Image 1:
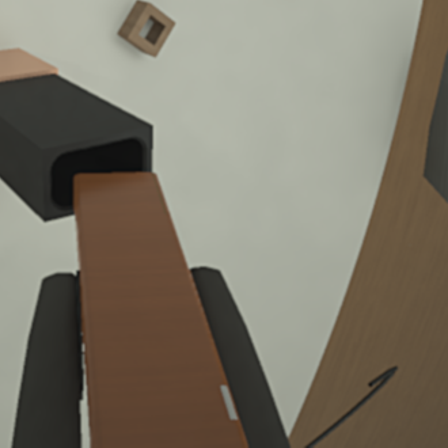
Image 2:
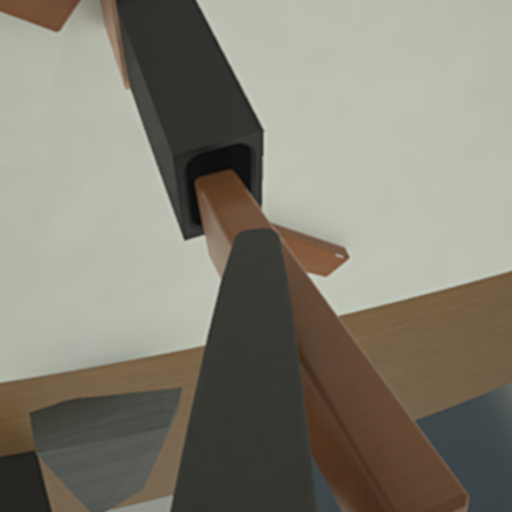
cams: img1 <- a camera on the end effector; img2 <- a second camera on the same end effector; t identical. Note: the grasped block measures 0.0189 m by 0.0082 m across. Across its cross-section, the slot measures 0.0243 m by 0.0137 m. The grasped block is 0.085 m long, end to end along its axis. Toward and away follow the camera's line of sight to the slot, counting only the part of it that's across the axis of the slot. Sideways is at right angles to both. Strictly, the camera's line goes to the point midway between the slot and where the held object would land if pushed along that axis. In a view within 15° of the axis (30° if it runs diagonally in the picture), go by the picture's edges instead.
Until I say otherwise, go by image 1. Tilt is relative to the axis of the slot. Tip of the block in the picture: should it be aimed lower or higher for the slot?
lower
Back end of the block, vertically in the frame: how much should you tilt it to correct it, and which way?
18°, up
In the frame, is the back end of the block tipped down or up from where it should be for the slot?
down
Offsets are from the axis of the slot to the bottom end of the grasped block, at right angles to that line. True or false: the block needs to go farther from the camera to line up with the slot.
False
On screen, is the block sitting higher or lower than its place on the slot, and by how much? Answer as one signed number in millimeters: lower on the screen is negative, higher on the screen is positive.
-0.6 mm
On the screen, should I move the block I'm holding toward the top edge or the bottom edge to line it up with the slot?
top
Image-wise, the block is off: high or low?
Low
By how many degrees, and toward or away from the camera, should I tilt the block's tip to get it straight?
19 degrees, toward the camera.
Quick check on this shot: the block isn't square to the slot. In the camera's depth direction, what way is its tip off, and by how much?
Away from the camera, 19°
